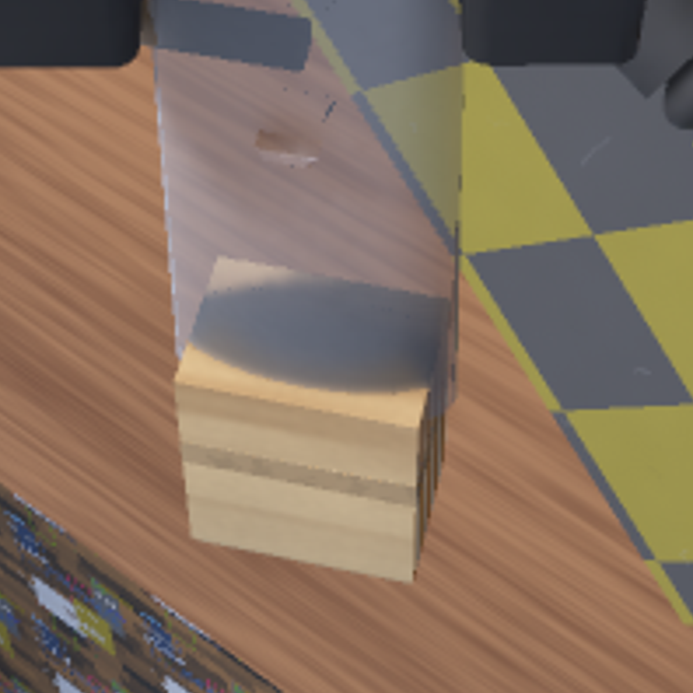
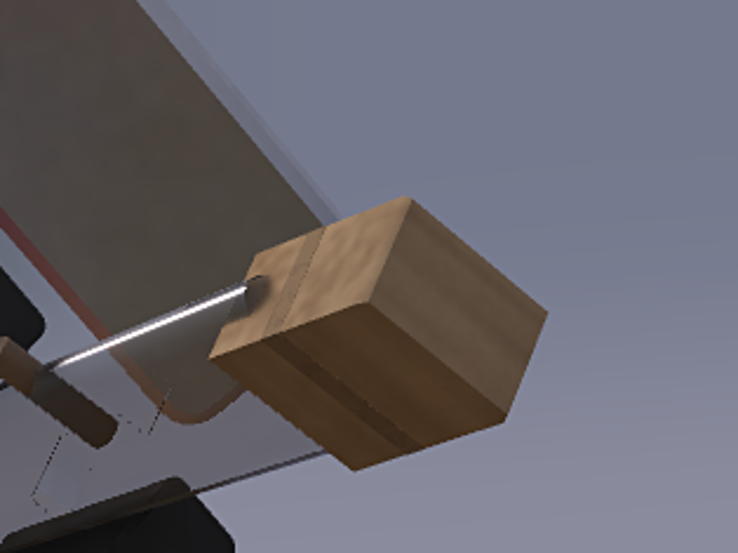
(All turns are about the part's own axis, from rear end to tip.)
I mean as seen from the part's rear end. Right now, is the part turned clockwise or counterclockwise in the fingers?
clockwise
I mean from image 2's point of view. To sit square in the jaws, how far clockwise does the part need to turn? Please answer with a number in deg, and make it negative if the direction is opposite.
15
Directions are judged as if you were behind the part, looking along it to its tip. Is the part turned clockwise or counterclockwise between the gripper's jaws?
clockwise
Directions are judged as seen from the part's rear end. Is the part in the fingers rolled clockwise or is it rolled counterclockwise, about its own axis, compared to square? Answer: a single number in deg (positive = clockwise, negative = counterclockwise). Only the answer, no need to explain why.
15
